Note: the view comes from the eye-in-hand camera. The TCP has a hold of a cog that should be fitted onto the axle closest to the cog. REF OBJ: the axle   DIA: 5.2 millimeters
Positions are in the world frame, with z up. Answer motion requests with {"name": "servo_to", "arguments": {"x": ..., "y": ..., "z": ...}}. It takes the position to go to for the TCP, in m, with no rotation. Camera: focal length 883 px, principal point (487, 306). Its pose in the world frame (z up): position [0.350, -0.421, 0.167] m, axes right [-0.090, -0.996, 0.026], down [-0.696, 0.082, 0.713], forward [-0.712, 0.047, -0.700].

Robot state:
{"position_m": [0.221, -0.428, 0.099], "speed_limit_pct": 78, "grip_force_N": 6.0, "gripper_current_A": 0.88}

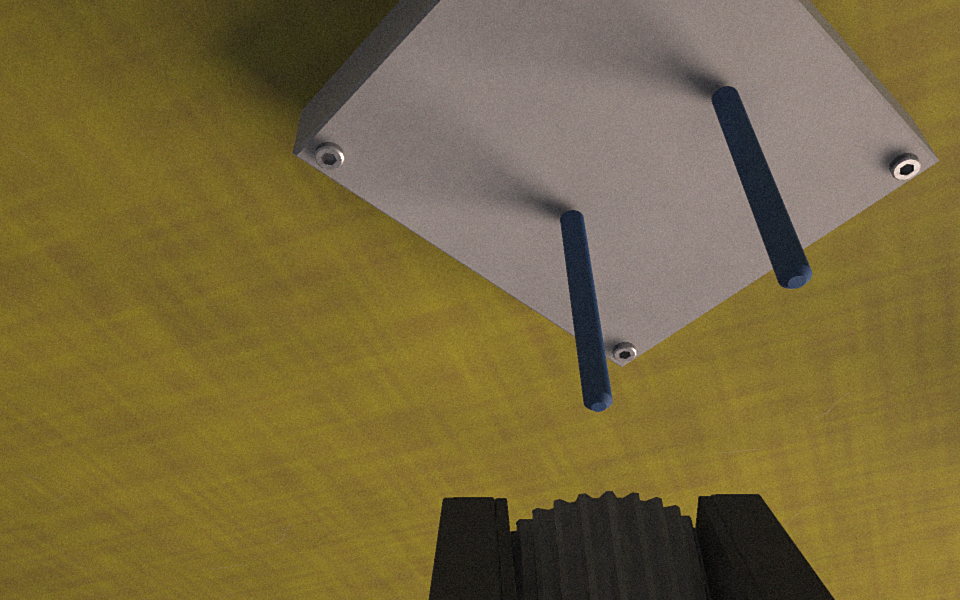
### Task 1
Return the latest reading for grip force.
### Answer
6.0 N

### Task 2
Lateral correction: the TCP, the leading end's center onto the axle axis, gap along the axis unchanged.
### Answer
{"name": "servo_to", "arguments": {"x": 0.221, "y": -0.431, "z": 0.099}}
